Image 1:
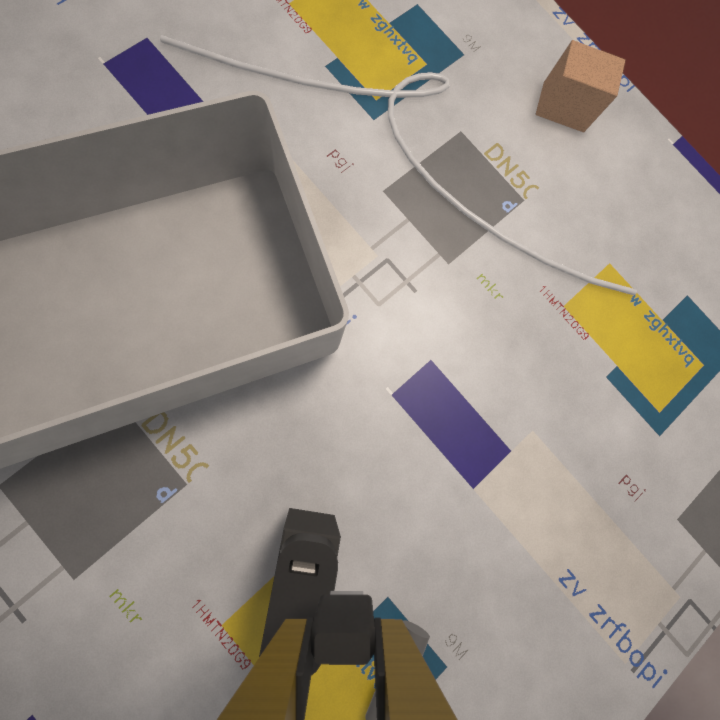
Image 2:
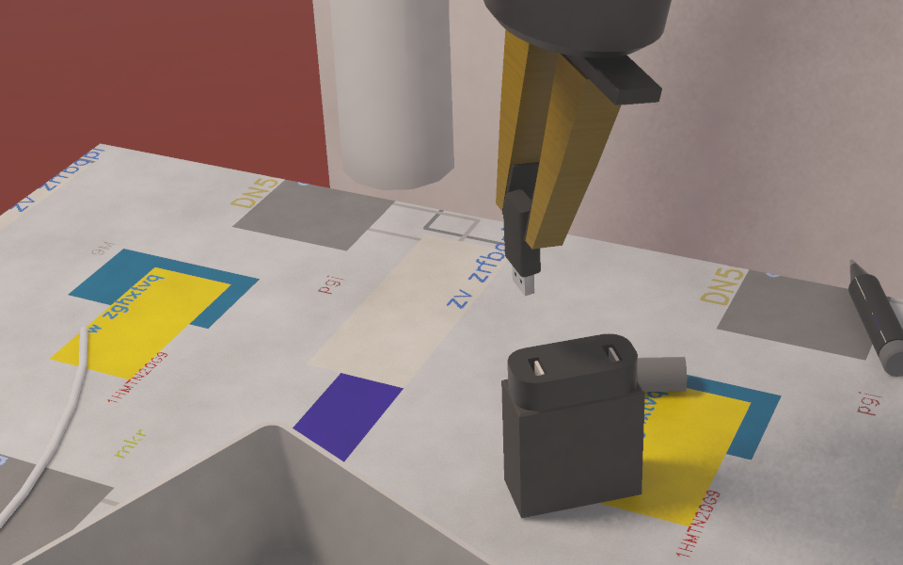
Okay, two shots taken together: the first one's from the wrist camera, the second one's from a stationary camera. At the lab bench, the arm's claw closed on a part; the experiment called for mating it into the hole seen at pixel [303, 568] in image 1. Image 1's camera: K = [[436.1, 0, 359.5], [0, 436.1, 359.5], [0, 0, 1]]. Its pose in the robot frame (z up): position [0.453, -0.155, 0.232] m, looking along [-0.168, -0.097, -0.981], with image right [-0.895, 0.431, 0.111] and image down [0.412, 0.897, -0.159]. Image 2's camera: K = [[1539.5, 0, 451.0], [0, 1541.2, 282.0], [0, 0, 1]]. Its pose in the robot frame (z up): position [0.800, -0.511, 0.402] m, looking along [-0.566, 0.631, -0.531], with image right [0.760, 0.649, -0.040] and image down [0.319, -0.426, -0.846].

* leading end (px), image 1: (346, 597)
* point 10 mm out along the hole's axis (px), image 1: (303, 576)
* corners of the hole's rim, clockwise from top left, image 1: (290, 559), (319, 564), (317, 576), (287, 572)
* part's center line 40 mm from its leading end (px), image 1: (342, 643)
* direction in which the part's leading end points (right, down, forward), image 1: [0.00, 0.22, 0.97]
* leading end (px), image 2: (523, 286)
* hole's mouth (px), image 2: (537, 366)
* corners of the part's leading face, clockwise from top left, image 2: (512, 280), (522, 277), (534, 293), (524, 296)
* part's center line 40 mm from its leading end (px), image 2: (521, 208)
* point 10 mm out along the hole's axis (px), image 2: (537, 346)
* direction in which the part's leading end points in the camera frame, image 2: [0.05, 0.77, 0.63]
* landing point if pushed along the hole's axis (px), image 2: (524, 345)
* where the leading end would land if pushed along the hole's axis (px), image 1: (341, 571)
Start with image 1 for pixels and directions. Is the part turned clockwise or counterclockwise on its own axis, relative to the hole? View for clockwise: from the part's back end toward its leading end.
counterclockwise
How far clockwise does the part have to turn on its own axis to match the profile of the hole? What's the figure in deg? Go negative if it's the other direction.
9
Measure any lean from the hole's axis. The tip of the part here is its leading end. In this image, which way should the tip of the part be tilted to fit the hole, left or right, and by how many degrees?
Left, 6 degrees
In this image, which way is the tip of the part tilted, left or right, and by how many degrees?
Right, 6 degrees
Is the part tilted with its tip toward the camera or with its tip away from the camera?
It's tilted 4° with its tip away from the camera.
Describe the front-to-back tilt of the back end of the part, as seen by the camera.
Leaning toward the camera
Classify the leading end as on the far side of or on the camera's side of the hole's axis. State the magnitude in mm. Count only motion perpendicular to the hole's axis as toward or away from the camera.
far side, 4 mm
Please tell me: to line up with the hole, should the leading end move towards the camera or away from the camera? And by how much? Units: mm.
towards, 4 mm
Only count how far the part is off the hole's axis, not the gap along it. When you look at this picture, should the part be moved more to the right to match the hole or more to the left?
left
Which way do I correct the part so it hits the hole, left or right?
left
